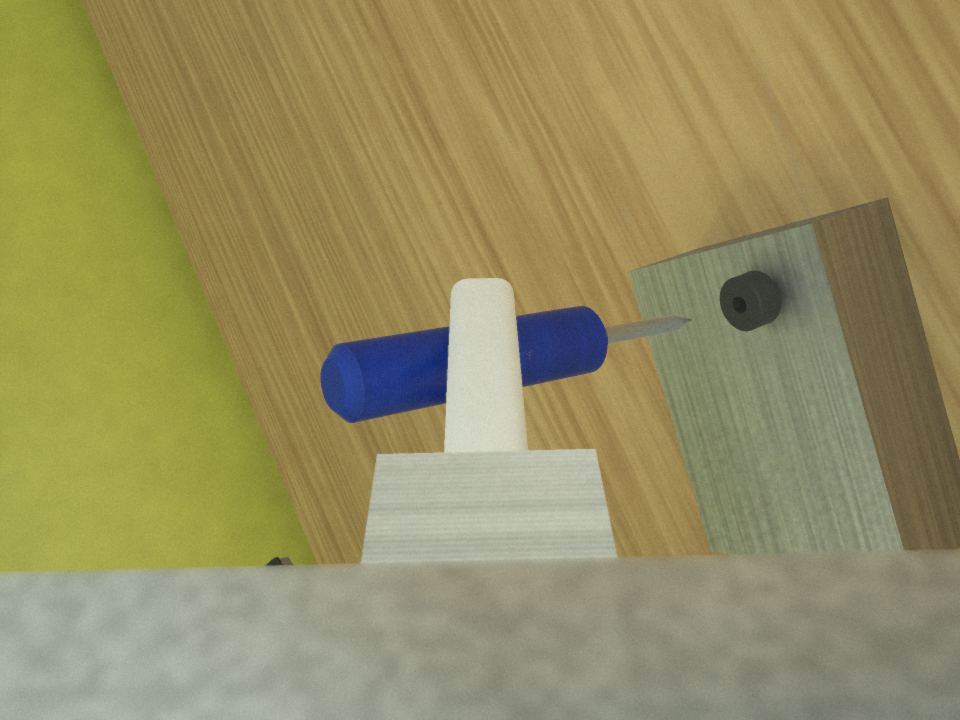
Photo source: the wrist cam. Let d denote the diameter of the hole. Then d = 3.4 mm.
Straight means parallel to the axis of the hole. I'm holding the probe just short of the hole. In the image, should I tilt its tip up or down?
Up

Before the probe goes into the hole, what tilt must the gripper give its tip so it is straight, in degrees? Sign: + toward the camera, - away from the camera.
+6°

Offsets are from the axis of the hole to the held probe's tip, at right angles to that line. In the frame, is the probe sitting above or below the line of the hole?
Above

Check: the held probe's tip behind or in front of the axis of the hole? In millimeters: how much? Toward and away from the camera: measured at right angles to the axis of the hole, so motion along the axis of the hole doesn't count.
0.9 mm behind
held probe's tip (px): (690, 319)
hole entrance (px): (739, 305)
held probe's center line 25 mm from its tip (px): (590, 338)
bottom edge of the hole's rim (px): (742, 313)
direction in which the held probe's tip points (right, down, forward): [0.81, -0.15, 0.56]
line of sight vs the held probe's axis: 43 degrees

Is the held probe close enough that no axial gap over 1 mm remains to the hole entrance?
no
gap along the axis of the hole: 11.8 mm
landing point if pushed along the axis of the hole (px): (734, 302)
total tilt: 10 degrees
